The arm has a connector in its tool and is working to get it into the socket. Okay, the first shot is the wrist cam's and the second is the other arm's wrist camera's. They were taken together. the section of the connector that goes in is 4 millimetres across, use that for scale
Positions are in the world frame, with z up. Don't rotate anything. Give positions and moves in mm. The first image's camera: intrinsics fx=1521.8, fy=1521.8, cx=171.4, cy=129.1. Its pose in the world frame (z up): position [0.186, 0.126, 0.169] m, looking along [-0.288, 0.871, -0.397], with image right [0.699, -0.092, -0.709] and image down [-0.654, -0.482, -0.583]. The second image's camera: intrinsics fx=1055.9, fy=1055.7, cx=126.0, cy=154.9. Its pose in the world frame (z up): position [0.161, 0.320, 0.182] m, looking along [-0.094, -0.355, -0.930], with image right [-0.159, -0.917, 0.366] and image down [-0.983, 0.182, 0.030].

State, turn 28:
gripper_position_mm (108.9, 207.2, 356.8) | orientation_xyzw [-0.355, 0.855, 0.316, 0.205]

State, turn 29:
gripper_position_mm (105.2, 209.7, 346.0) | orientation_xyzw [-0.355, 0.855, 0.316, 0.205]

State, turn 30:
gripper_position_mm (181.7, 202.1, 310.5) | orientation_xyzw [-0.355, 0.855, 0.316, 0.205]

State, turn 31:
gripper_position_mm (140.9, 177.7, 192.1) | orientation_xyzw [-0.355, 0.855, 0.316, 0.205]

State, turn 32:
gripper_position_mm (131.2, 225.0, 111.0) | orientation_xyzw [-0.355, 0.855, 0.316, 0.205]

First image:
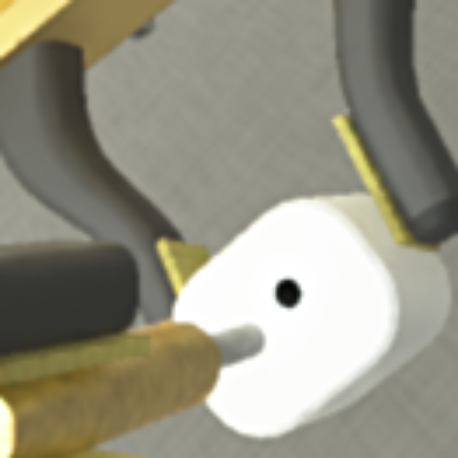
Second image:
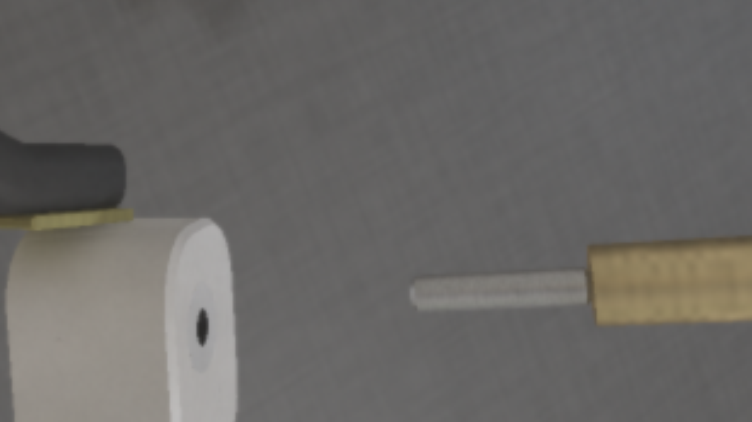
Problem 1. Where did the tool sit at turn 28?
(108.9, 207.2, 356.8)
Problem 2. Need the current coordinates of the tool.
(131.2, 225.0, 111.0)
